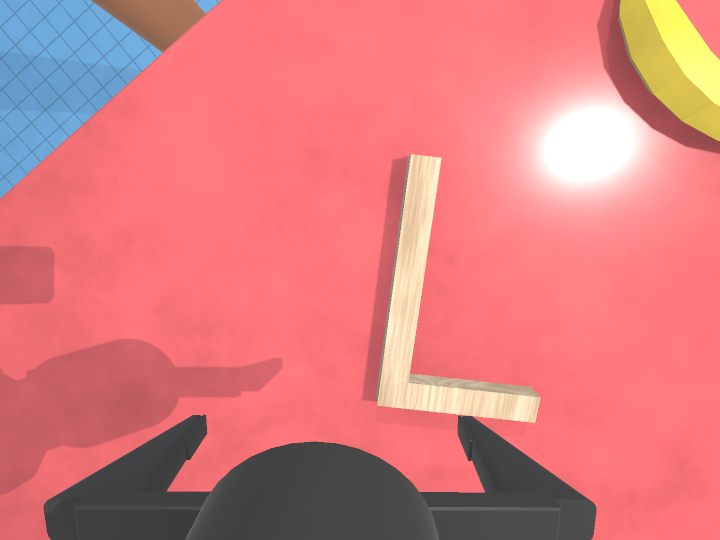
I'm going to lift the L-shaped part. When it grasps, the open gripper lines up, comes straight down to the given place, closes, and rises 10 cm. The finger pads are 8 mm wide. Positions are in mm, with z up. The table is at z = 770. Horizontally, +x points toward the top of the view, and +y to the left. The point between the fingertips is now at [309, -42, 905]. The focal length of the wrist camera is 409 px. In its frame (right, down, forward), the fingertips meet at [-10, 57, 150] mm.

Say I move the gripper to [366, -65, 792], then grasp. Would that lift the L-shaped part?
No.

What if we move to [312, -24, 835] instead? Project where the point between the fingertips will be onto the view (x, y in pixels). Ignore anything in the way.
[306, 347]
